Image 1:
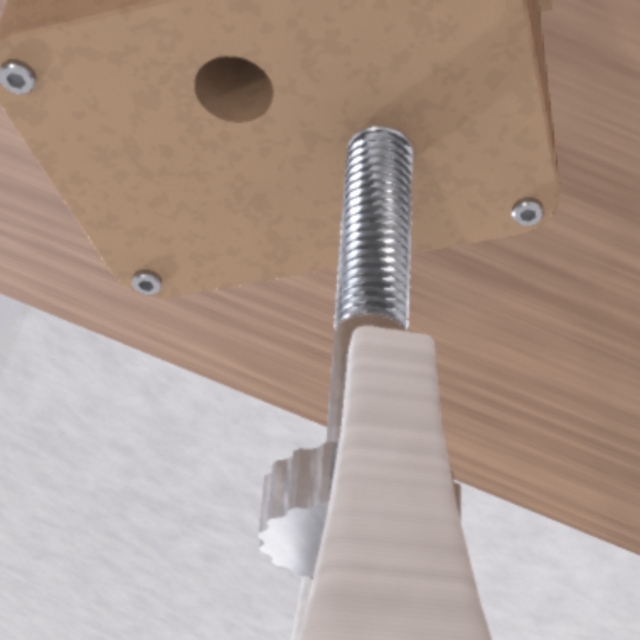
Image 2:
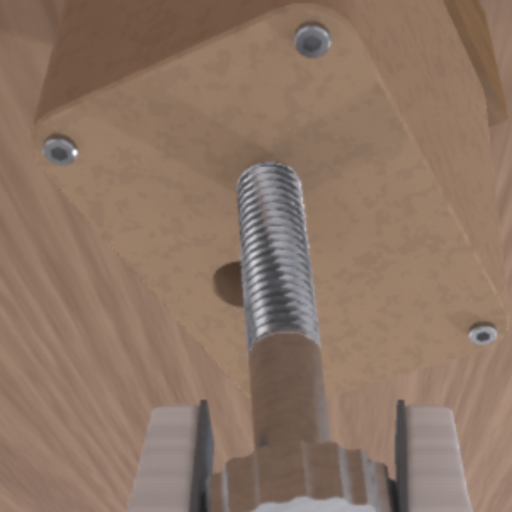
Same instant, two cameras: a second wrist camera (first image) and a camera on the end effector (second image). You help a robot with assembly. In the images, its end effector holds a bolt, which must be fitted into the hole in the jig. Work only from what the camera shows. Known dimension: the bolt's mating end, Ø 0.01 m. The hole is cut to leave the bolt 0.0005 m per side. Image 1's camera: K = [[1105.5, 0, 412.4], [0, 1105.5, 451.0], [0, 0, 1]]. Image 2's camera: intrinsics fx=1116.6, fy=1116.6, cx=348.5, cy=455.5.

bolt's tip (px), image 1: (380, 148)
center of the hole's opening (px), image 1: (234, 90)
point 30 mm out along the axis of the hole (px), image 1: (211, 240)
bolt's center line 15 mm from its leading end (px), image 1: (376, 227)
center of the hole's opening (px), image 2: (244, 285)
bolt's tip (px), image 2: (268, 185)
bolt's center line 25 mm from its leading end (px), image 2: (280, 307)
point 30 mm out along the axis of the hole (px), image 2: (233, 429)
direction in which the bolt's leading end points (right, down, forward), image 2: [-0.10, -0.81, 0.58]
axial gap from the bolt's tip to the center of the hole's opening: 1 mm
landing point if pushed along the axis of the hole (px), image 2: (268, 182)
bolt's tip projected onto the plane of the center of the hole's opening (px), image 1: (380, 146)
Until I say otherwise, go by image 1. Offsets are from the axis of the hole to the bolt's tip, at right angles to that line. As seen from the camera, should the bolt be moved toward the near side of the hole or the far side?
near
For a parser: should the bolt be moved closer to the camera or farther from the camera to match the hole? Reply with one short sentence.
It should be moved closer to the camera.
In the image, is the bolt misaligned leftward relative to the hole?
No
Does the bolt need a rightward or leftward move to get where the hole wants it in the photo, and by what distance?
Leftward, 21 mm
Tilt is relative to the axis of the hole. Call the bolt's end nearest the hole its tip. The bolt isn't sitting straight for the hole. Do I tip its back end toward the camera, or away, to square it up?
Toward
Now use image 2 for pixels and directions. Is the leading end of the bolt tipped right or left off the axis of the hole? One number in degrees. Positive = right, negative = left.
-5.9
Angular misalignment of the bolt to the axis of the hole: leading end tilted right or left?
left
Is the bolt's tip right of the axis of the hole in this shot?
yes
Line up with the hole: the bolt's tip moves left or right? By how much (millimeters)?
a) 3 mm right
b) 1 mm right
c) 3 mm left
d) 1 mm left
c
